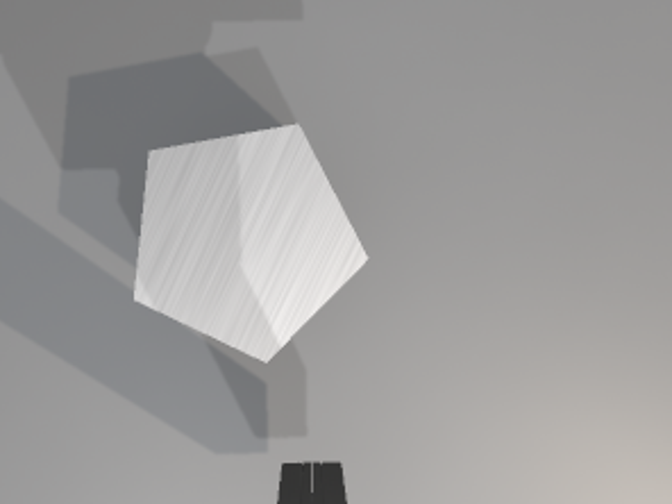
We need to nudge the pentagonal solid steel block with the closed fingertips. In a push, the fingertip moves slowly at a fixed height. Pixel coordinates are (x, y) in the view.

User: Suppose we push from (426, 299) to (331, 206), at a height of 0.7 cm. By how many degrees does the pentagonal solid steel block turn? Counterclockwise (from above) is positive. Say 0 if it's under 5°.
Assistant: 26
